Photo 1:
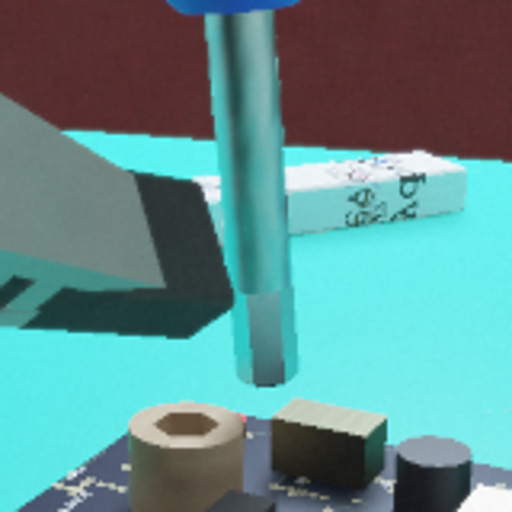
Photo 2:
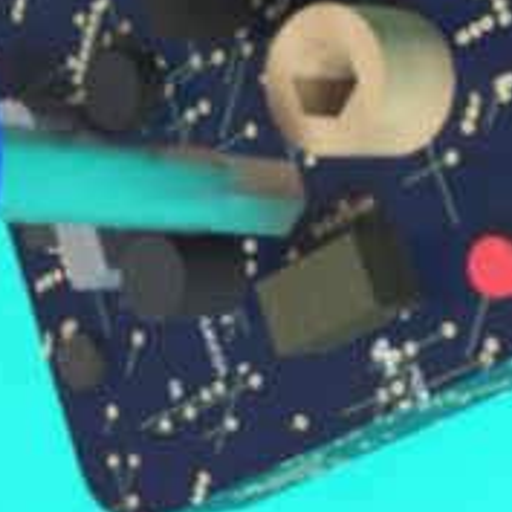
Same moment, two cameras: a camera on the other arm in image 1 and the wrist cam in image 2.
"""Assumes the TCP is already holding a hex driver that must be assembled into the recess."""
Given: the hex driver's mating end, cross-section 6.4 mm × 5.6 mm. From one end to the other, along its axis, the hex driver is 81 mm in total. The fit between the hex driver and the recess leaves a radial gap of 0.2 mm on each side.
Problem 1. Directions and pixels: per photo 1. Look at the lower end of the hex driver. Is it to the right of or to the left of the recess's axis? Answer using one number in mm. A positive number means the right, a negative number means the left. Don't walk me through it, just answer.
+8.1
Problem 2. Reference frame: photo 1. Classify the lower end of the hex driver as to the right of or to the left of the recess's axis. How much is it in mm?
8.1 mm right
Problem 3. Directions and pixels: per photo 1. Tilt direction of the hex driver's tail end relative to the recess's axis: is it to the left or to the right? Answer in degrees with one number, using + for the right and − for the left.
-5
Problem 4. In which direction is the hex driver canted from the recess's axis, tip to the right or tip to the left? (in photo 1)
Right
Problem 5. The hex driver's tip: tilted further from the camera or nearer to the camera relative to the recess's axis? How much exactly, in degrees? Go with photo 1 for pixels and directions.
1° nearer
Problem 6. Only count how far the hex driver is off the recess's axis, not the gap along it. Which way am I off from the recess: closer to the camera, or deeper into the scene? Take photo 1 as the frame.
Deeper into the scene.
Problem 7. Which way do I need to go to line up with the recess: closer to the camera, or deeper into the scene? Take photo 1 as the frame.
Closer to the camera.
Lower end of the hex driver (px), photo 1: [268, 378]
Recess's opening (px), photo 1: [186, 424]
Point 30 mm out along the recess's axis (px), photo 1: [186, 124]
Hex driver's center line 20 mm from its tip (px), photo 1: [253, 184]
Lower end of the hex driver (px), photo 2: [276, 196]
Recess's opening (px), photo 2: [323, 79]
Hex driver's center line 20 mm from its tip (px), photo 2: [106, 181]
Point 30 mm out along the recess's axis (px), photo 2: [40, 66]
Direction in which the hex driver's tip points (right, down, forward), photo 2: [0.67, 0.08, 0.74]
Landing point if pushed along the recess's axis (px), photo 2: [304, 196]
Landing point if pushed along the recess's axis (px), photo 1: [267, 409]
